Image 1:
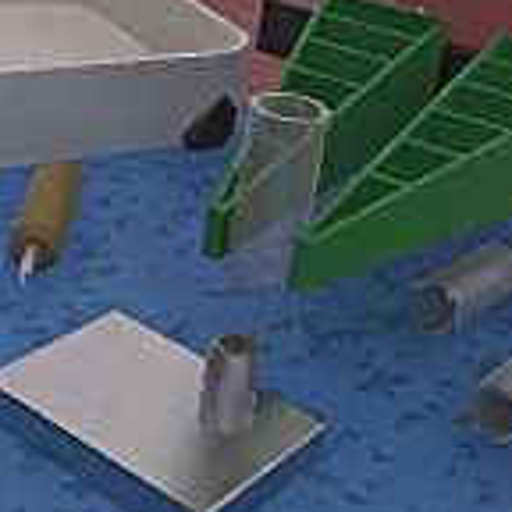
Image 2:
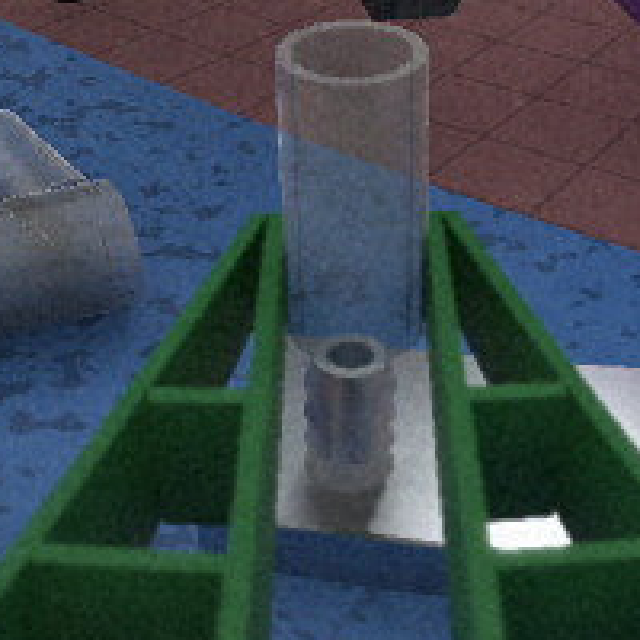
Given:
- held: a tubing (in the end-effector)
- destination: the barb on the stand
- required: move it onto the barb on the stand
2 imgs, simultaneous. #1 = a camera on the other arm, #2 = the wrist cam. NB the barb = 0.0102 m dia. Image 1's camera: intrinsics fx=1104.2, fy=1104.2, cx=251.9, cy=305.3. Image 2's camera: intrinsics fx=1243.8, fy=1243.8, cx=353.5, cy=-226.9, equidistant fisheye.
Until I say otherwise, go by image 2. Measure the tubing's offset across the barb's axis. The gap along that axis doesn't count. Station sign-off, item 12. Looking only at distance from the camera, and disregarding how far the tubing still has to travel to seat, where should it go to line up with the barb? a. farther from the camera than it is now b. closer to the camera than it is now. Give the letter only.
a

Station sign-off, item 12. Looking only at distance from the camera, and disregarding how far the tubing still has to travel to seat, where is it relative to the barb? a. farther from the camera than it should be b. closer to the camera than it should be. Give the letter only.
b

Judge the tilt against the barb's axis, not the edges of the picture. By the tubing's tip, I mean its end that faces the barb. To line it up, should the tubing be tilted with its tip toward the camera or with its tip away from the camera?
Tilt it 2° with its tip toward the camera.

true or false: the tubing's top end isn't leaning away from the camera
true
